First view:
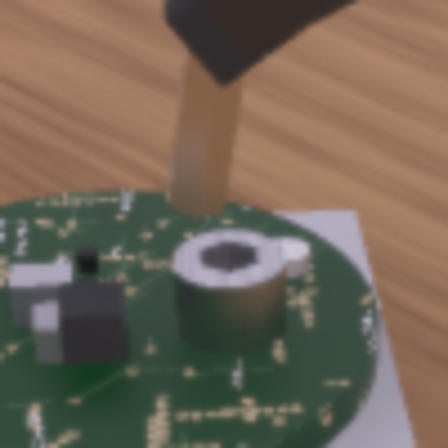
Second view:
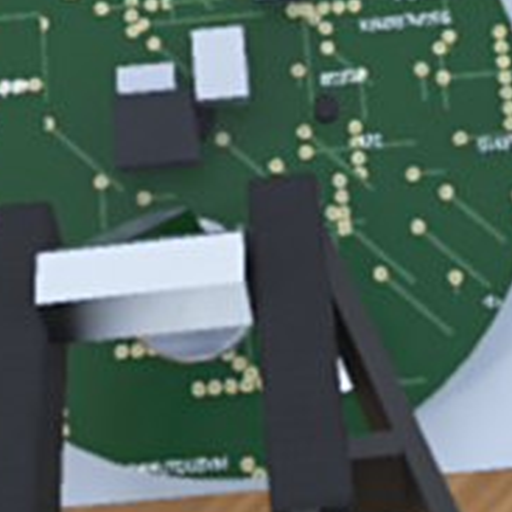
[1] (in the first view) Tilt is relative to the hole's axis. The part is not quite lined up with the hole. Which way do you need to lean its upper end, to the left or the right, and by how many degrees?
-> To the left, 10°
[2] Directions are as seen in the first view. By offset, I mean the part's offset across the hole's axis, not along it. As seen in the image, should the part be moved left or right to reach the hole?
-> Right
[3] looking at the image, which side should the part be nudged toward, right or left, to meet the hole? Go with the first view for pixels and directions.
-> right
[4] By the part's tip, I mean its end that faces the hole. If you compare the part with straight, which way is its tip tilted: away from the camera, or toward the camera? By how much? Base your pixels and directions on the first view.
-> Away from the camera, 5 degrees
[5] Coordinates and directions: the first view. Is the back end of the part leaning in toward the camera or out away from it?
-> toward
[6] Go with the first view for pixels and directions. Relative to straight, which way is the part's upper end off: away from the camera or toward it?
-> Its upper end is off toward the camera.
